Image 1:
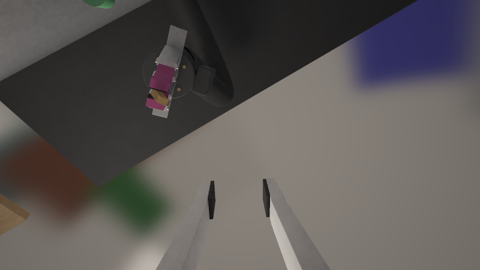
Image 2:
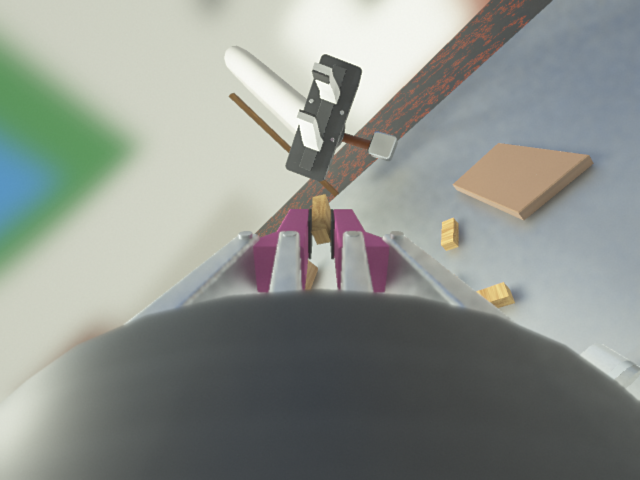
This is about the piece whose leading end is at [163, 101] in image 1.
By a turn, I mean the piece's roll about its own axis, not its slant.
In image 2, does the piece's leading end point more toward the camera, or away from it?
away
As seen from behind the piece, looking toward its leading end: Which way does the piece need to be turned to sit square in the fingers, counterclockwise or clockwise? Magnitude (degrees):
16° clockwise
